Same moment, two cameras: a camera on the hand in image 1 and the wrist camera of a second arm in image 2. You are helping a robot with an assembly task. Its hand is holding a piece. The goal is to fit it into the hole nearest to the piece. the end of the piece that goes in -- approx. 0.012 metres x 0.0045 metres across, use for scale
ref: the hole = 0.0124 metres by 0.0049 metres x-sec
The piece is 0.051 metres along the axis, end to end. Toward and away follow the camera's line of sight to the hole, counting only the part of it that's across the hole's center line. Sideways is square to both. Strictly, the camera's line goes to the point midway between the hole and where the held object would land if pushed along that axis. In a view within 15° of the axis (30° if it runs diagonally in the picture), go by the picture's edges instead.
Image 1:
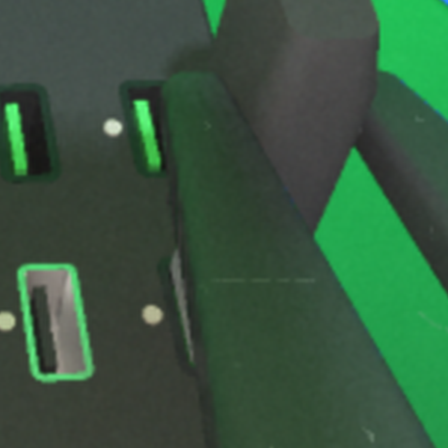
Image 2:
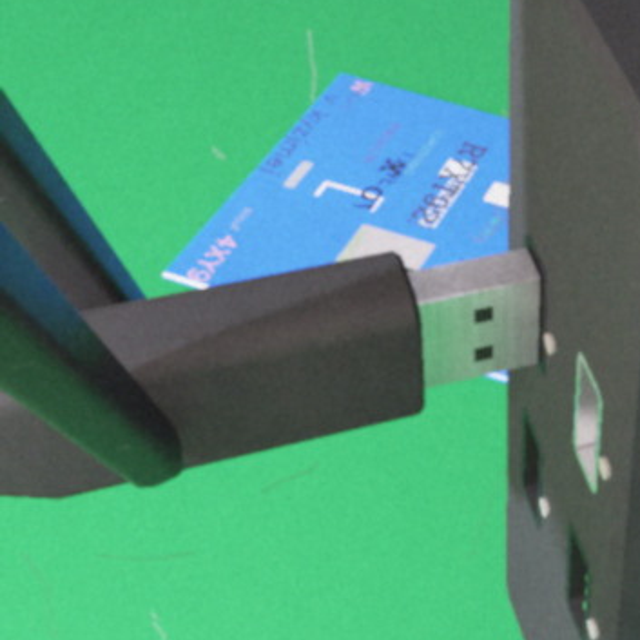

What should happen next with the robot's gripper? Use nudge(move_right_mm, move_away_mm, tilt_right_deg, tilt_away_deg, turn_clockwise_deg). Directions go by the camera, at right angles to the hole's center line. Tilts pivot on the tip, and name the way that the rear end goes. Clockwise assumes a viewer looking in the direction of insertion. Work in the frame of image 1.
nudge(0.0, 0.0, 0, 0, 0)

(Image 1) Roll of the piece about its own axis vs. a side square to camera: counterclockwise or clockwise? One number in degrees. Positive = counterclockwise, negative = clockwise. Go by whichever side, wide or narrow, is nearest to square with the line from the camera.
29

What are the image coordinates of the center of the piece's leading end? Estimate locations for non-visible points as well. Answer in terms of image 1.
[200, 312]

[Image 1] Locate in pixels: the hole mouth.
[200, 313]

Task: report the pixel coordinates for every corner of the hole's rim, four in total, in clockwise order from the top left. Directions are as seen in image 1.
[166, 265], [210, 263], [236, 365], [189, 367]

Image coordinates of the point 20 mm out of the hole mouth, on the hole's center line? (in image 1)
[239, 204]

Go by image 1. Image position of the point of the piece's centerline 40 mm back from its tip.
[289, 68]

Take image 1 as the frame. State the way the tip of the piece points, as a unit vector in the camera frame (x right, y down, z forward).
[-0.06, 0.68, 0.74]

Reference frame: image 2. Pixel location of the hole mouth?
[535, 305]

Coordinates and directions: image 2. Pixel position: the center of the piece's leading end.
[533, 306]

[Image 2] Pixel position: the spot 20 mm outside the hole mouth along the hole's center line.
[328, 350]

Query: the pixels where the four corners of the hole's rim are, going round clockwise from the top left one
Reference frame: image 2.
[528, 242], [544, 276], [541, 366], [527, 332]

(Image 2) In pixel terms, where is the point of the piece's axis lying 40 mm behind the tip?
[97, 400]

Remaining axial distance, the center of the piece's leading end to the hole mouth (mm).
0.2 mm

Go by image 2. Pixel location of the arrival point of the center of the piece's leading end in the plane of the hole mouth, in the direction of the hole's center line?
[535, 305]

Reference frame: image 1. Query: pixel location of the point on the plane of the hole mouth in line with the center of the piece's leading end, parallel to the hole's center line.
[200, 313]
